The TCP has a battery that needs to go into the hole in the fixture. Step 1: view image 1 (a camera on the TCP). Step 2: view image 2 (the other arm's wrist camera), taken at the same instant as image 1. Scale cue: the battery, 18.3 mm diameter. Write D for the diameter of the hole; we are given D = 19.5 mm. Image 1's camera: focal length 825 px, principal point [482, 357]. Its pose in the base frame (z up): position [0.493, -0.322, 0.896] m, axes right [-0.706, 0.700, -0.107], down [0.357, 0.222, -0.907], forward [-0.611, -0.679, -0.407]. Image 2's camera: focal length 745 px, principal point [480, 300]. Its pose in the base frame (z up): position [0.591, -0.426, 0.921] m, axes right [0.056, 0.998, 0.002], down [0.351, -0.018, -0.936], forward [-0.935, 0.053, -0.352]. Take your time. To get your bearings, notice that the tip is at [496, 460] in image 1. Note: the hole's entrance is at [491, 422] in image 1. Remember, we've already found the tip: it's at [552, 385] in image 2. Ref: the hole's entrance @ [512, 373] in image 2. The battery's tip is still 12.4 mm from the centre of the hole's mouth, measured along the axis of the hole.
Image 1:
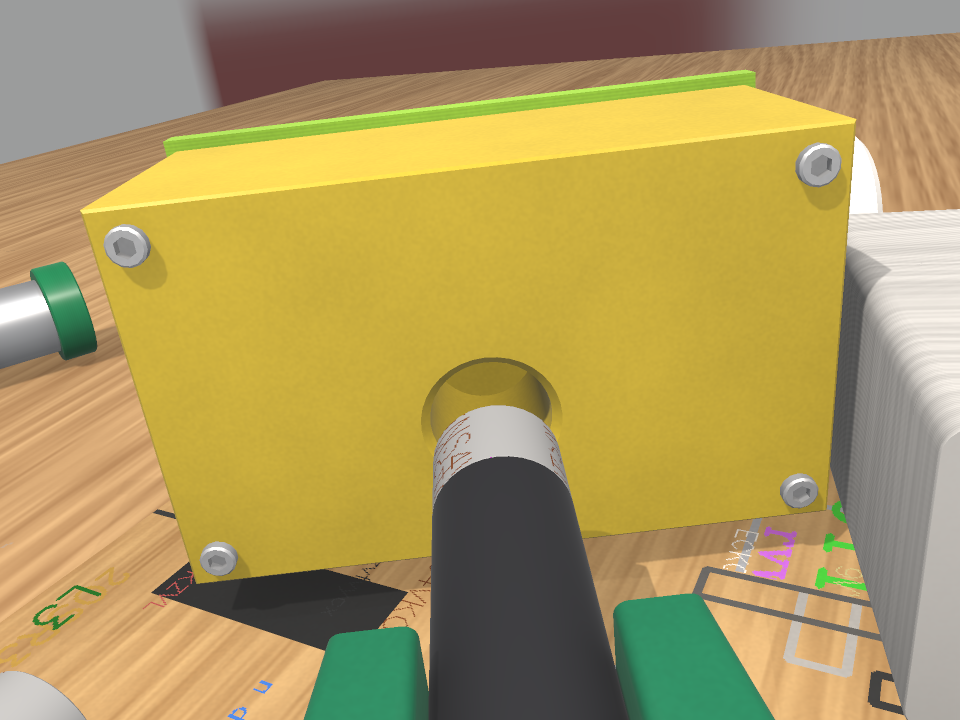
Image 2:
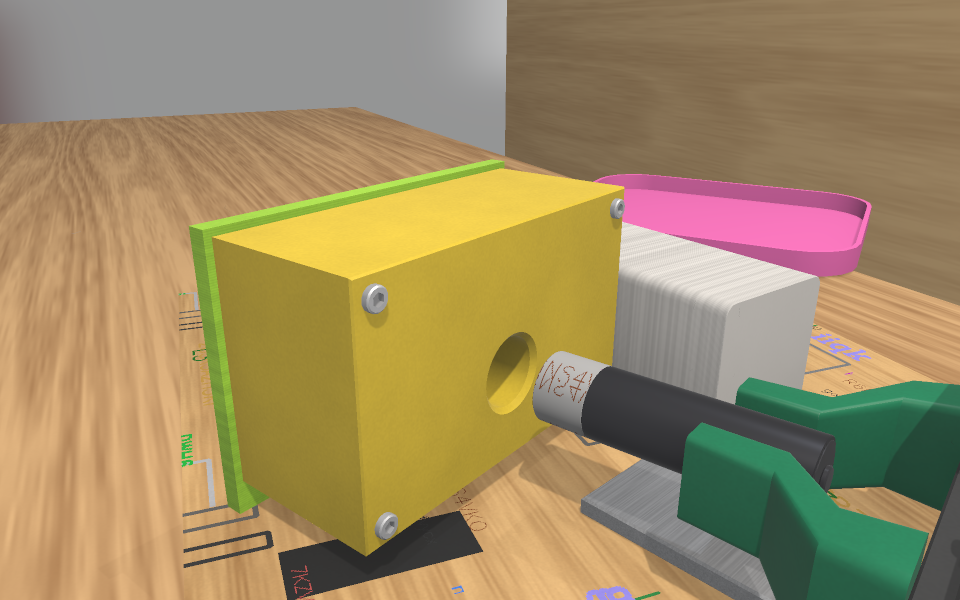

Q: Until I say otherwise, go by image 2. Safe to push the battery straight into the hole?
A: Yes. It's lined up and straight, so guide it straight in.
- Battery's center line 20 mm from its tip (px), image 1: [506, 545]
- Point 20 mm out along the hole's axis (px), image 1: [500, 492]
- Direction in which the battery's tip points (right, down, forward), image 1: [-0.04, -0.41, 0.91]
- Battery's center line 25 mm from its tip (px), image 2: [642, 416]
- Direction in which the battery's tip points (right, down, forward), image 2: [-0.78, -0.22, 0.59]
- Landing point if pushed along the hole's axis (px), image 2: [512, 371]
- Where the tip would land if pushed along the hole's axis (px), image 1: [491, 419]

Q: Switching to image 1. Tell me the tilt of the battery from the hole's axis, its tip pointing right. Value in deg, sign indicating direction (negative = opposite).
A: 0
